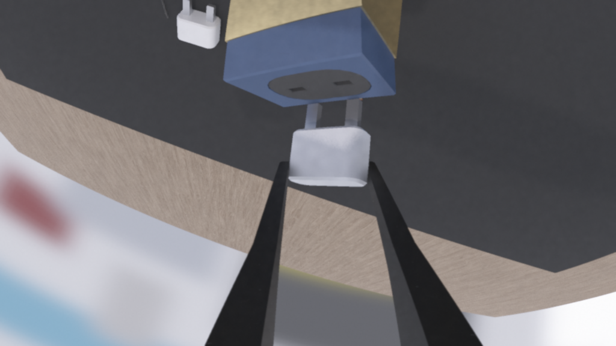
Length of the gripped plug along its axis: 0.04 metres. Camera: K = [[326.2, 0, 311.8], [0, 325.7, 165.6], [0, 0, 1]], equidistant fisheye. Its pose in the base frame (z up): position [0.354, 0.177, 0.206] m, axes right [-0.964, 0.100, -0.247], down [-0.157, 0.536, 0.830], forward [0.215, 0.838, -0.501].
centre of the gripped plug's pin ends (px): x=334, y=102
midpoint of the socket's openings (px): x=319, y=86
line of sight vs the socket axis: 71.0°
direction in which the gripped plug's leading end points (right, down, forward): [0.11, -0.98, 0.19]
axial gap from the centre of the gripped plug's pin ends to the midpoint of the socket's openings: 1 mm
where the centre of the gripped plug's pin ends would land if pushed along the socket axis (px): x=334, y=99
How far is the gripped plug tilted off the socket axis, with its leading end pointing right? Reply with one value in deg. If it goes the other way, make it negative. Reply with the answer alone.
4.6
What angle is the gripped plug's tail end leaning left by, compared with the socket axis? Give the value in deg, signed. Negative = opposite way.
4.6
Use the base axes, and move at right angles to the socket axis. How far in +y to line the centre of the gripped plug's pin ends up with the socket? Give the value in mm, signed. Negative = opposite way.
-18
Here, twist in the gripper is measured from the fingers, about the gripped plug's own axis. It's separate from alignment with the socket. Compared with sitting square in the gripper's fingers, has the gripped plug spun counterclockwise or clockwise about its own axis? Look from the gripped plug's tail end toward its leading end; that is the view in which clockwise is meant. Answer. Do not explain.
counterclockwise
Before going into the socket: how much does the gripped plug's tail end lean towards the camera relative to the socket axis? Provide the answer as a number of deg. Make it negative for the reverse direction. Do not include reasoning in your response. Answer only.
6.1
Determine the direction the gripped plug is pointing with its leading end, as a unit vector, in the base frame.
[0.09, -0.35, -0.93]
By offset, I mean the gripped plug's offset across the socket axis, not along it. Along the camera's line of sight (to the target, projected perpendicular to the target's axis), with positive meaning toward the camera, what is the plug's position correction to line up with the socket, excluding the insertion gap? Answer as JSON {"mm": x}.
{"mm": 20}
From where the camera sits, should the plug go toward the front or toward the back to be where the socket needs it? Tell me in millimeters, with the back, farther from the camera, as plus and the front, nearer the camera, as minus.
-20 mm
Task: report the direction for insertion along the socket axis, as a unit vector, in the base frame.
[0.15, -0.46, -0.88]
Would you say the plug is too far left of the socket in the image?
No
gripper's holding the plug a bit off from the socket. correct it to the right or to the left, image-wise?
to the left
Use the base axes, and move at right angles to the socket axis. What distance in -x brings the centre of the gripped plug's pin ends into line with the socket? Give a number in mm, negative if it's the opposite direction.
-4
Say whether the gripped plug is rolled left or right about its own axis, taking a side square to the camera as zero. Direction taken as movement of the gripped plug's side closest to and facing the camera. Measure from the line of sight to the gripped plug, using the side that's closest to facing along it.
left
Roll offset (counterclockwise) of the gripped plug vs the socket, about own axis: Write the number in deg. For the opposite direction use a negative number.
3.4
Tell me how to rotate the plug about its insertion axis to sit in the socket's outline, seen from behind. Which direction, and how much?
Clockwise, 3.4 degrees
